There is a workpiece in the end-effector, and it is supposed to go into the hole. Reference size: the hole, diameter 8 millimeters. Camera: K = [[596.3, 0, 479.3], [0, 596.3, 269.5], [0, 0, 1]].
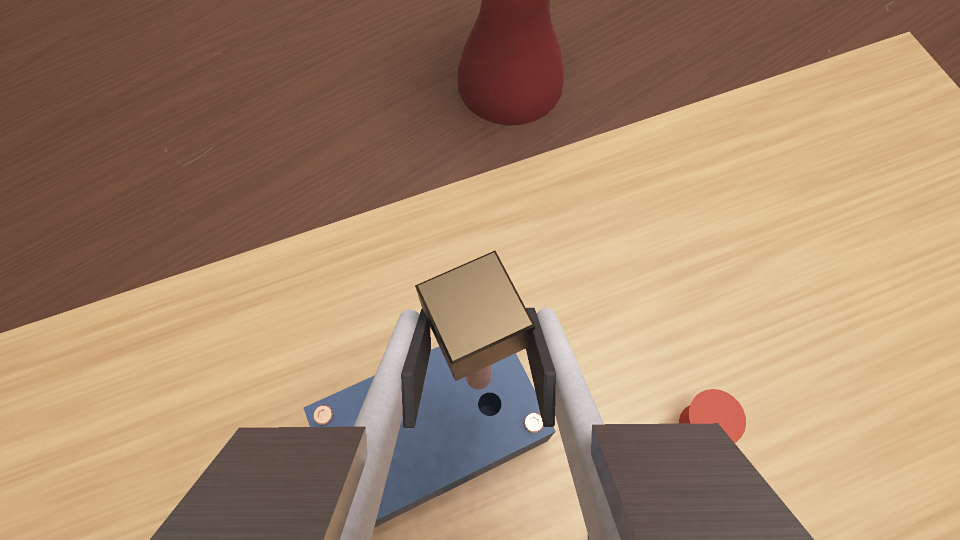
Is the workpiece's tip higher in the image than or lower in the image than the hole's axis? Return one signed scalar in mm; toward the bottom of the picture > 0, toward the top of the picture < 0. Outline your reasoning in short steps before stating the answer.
Leading end at [478, 377], hole at [489, 404]
Gap along the axis ≈ 31.7 mm
Pushed straight in, it lands at [478, 398]
Its miss has a component of 5.4 px toward the top of the picture
Scale that way ≈ 2.98 px/mm
Offset = 5.4 / 2.98 = 1.8 mm
So: -1.8
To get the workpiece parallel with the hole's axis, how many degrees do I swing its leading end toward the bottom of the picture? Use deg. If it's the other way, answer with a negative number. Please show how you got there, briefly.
Leading end at [478, 377]
50 mm back along its center line: [475, 328]
If it were straight, that would be at [478, 323]
The difference has a component of 4.7 px toward the bottom of the picture
At about 4.5 px/mm, that's 4.7 / 4.5 = 1.0 mm
Its rear end leans asin(1.0 / 50) = 1° that way, so its leading end points toward the top of the picture
So: 1
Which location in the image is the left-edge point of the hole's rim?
[477, 404]
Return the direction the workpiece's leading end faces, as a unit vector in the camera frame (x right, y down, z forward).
[0.01, 0.38, 0.93]
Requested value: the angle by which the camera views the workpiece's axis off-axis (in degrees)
12°
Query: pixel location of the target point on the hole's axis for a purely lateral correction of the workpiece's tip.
[491, 383]
